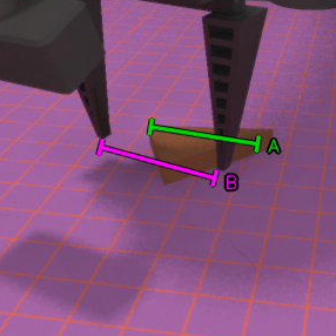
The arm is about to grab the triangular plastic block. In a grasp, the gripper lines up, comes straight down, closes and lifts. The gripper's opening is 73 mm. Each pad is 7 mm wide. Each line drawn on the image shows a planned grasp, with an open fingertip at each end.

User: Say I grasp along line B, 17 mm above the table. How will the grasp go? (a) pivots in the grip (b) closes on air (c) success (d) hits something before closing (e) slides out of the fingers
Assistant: b
